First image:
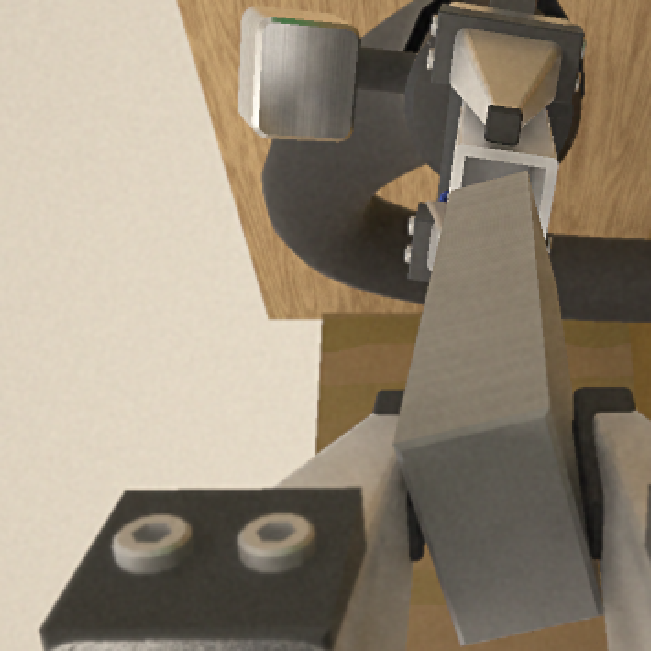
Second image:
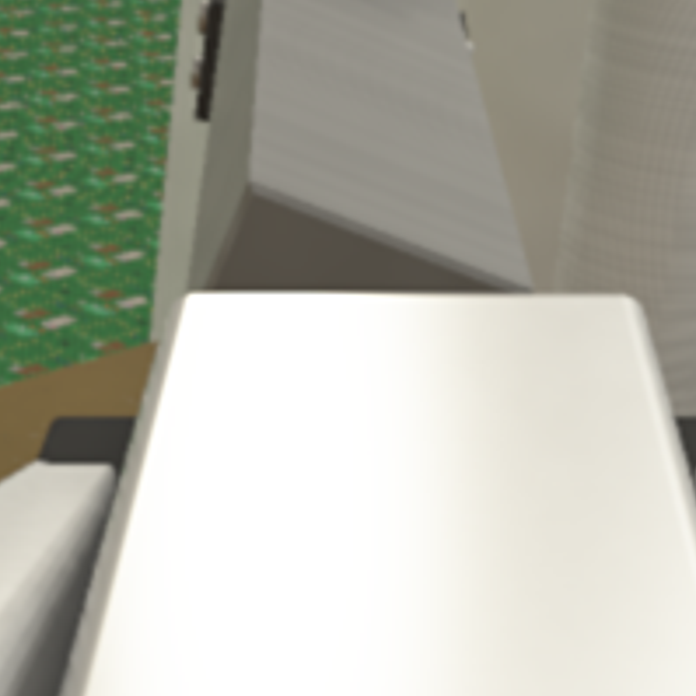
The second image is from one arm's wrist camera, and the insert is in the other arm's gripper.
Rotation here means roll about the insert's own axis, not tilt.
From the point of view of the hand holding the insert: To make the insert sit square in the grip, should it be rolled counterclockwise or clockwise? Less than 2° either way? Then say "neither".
clockwise
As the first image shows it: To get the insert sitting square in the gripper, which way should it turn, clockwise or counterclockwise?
clockwise
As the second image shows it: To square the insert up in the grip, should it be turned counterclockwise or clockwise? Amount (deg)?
counterclockwise, 14°
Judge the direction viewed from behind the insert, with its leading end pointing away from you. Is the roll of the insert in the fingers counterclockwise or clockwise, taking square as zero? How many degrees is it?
counterclockwise, 14°
